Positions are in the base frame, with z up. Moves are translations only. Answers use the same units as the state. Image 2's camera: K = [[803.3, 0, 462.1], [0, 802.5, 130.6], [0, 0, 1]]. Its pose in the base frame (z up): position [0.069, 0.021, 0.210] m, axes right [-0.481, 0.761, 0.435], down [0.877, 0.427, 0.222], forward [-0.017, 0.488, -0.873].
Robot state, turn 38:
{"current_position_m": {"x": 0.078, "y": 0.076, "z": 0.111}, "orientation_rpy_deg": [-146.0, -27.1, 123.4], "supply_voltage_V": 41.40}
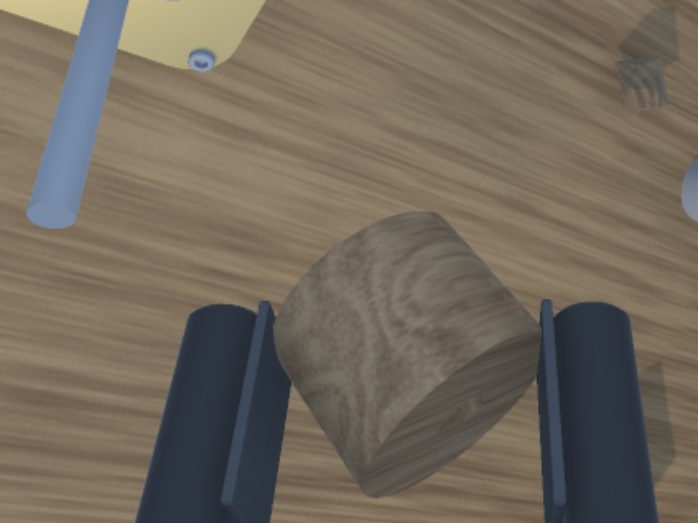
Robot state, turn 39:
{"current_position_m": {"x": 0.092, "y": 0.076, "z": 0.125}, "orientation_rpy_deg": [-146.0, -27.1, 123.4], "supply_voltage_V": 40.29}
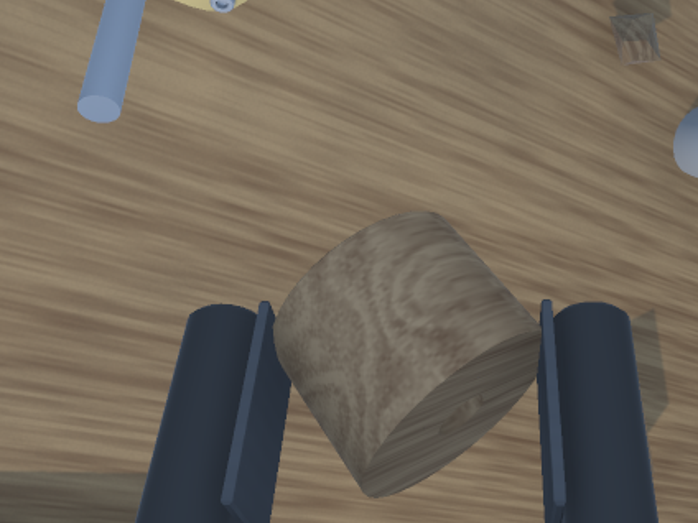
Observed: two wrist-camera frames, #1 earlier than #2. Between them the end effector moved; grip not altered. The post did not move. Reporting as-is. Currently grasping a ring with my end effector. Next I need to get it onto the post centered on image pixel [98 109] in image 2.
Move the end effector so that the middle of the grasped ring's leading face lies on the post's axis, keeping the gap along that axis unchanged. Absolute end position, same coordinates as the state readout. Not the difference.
{"x": 0.114, "y": 0.045, "z": 0.111}
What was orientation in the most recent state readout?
[-146.0, -27.1, 123.4]
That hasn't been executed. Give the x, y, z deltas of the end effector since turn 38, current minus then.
{"x": 0.014, "y": 0.000, "z": 0.014}
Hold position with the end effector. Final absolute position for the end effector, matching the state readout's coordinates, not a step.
{"x": 0.092, "y": 0.076, "z": 0.125}
